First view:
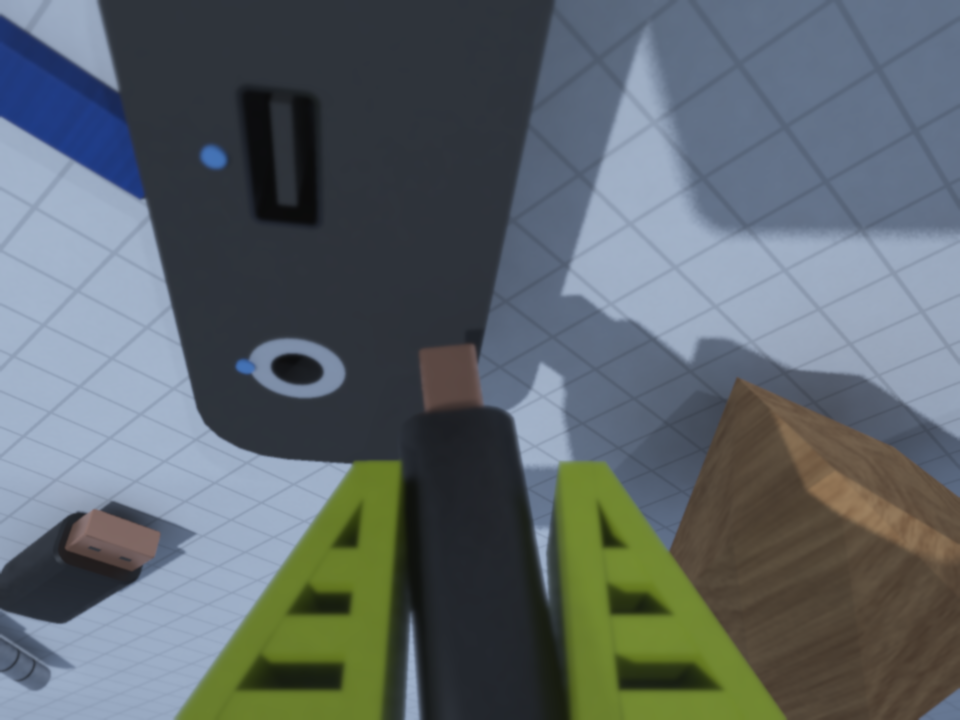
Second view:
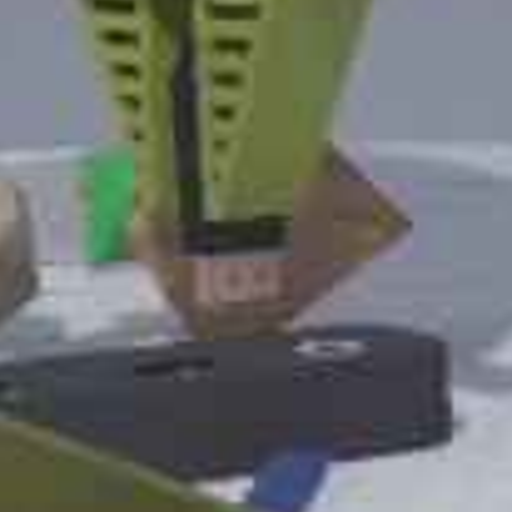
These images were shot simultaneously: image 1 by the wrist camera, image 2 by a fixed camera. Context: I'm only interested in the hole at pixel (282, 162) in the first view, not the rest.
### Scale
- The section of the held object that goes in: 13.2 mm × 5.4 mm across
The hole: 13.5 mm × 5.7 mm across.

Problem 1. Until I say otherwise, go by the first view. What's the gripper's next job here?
Tilt the held object's back end 7° to the left, pivoting on its tip. Twist it 8° clockwise, as seen from its back end. Shift the held object 18 mm to the left and 20 mm toward the viewer. Then guide it straight in.
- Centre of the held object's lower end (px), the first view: (448, 384)
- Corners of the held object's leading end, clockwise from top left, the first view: (418, 347), (474, 341), (474, 417), (425, 423)
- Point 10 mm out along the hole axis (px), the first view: (262, 243)
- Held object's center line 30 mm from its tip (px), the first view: (487, 687)
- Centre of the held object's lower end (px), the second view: (239, 301)
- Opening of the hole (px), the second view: (171, 367)
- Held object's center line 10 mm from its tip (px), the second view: (234, 240)
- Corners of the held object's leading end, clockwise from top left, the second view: (196, 305), (262, 298), (281, 298), (216, 305)
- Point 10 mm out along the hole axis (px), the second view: (169, 302)
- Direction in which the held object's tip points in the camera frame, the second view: [0.08, 1.00, -0.01]
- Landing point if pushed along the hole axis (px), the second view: (240, 339)
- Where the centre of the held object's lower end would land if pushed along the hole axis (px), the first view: (450, 339)
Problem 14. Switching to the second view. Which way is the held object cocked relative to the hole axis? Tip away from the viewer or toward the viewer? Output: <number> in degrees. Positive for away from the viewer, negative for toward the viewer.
-7
